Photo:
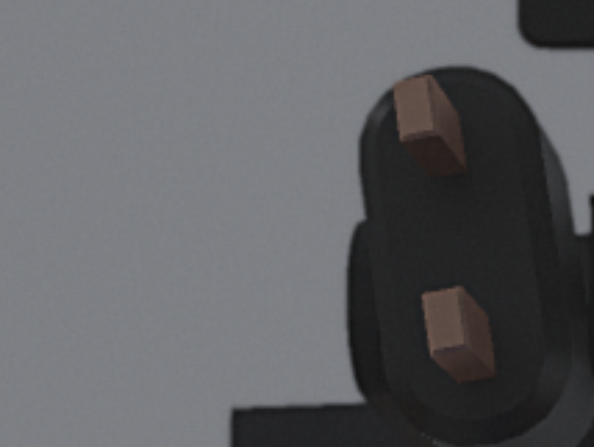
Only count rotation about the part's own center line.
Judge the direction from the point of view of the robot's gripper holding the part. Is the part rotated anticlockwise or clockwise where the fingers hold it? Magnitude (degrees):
clockwise, 8 deg
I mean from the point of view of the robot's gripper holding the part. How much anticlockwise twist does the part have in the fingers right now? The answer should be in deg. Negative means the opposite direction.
-8
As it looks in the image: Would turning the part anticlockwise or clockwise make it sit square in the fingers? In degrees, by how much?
clockwise, 8 deg
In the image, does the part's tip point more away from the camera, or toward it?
toward
